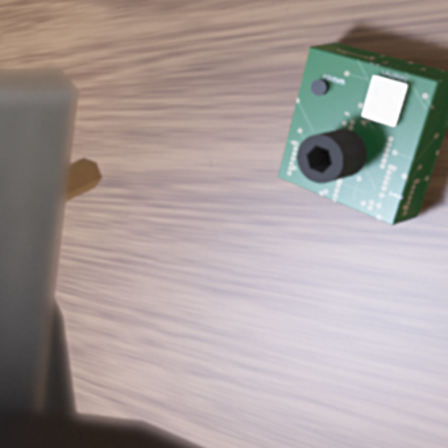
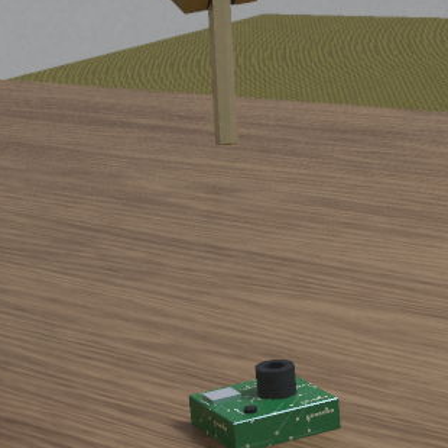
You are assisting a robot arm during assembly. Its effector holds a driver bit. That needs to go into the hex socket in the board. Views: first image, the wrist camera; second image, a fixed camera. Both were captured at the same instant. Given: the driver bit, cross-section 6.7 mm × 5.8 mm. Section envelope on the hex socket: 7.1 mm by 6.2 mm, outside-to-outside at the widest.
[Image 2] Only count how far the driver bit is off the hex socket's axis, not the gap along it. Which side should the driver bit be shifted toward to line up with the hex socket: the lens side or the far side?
the far side
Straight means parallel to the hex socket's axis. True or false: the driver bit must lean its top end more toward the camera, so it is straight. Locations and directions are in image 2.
True
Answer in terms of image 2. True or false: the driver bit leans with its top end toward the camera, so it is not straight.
False
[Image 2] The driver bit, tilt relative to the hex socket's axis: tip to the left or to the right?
Left
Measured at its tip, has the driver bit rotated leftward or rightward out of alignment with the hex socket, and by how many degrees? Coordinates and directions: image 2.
Leftward, 2°
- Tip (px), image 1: (90, 172)
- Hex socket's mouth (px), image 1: (319, 159)
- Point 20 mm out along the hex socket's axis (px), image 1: (262, 173)
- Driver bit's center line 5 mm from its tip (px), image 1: (73, 179)
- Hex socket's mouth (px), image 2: (274, 365)
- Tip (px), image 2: (226, 144)
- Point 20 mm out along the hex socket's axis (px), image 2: (268, 304)
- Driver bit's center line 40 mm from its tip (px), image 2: (219, 8)
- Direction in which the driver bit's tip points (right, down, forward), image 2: [0.07, 0.99, 0.13]
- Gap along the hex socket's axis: 72.2 mm
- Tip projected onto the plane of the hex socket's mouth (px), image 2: (248, 373)
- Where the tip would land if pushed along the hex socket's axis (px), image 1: (323, 119)
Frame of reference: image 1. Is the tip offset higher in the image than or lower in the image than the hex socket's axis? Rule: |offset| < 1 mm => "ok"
Higher
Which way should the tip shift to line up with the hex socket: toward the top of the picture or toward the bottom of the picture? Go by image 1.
Down
